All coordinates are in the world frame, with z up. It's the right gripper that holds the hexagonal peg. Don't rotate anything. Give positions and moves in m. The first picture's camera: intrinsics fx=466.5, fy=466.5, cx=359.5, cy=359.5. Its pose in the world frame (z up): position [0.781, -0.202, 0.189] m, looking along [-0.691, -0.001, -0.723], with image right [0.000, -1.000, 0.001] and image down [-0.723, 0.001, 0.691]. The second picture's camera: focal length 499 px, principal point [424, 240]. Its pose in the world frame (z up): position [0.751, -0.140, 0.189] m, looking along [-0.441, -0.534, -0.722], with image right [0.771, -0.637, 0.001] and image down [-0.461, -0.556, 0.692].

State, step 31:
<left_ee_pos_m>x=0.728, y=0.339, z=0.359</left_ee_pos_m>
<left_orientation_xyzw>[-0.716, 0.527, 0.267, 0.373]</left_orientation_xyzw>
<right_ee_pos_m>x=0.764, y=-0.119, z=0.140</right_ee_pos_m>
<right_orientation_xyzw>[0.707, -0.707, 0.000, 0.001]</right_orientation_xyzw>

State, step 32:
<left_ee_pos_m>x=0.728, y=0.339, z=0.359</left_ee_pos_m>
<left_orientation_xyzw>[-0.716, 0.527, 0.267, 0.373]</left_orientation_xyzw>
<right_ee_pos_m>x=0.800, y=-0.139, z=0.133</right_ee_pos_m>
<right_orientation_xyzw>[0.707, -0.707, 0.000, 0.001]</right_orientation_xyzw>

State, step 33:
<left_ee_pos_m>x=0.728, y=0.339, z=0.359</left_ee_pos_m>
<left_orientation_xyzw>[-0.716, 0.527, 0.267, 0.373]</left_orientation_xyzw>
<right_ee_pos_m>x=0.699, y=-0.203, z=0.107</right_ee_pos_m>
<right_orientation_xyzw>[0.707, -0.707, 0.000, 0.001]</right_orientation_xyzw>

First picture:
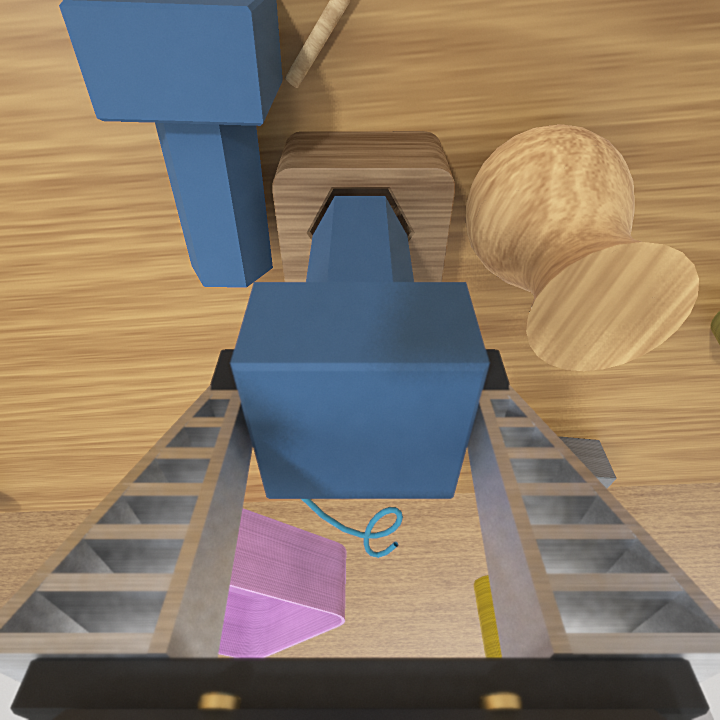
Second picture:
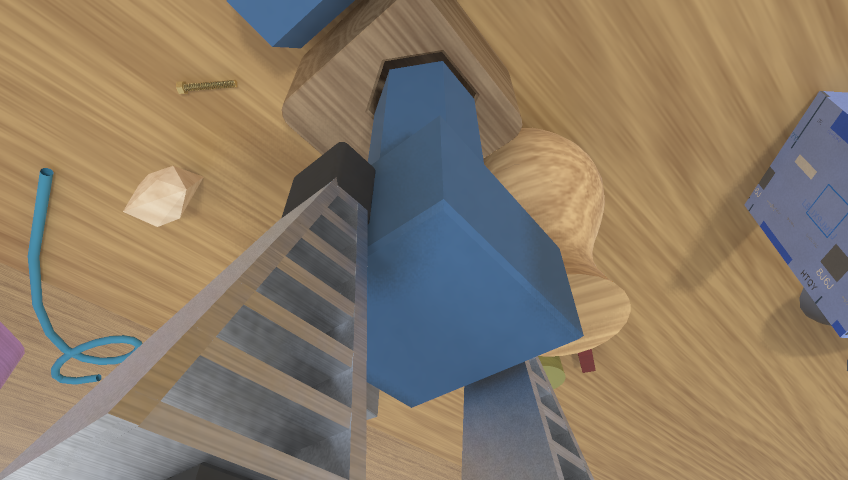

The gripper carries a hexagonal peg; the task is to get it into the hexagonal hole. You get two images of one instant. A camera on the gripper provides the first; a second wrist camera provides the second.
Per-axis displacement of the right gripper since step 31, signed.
x=-0.065, y=-0.084, z=-0.033

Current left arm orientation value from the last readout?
[-0.716, 0.527, 0.267, 0.373]
